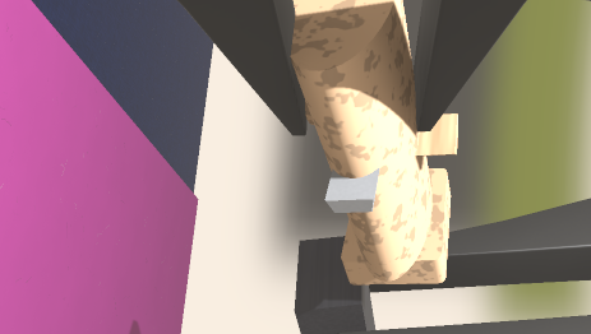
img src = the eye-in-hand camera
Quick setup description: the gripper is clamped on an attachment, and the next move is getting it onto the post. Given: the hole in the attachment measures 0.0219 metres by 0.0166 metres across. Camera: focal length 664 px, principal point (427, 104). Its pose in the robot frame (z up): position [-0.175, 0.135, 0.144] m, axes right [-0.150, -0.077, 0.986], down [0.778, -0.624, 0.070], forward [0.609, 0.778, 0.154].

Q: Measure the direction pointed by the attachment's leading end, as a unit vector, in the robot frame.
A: [0.96, 0.00, 0.28]
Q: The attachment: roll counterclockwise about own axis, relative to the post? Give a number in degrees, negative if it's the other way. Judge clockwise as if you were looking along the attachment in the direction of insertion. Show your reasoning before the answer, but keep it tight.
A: Across its leading end, its midline runs from (357, 237) to (448, 234)
Matched to the post, that would run from (356, 243) to (448, 228)
So it's rolled about 10° clockwise
=> -10
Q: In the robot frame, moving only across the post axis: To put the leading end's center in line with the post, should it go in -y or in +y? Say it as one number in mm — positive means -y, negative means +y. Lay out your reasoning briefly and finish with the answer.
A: Move right ≈ -18.8 mm, along [-0.19, 0.12, 0.97]
Move away from the camera ≈ 1.2 mm, along [0.02, 0.99, -0.12]
y: -18.8 × 0.12 + 1.2 × 0.99 = -1.1 mm
=> 1.1
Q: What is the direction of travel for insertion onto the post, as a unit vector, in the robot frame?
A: [0.98, 0.00, 0.19]
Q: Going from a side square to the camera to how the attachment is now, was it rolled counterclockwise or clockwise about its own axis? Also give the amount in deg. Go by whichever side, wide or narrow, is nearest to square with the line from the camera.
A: Clockwise, 17°
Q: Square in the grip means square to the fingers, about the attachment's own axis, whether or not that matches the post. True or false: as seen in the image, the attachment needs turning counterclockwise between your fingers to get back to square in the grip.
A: True
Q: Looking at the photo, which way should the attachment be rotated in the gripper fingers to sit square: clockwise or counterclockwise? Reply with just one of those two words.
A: counterclockwise
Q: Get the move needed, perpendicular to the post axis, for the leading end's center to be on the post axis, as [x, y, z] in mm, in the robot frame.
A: [3.6, -1.0, -18.5]
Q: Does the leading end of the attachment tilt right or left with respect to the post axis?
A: Right
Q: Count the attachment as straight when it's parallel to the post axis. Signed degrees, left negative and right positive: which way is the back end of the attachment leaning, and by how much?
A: -5°
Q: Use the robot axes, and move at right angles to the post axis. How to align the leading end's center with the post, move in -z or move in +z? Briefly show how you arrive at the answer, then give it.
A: Move right ≈ -18.8 mm, along [-0.19, 0.12, 0.97]
Move away from the camera ≈ 1.2 mm, along [0.02, 0.99, -0.12]
z: -18.8 × 0.97 + 1.2 × -0.12 = -18.4 mm
=> -z
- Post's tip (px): (329, 270)
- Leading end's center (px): (402, 236)
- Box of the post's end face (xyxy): [294, 234, 361, 311]
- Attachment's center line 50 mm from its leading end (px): (362, 69)
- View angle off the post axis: 38°
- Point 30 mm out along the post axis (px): (310, 185)
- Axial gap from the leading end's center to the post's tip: 9.4 mm
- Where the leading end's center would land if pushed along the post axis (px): (405, 260)
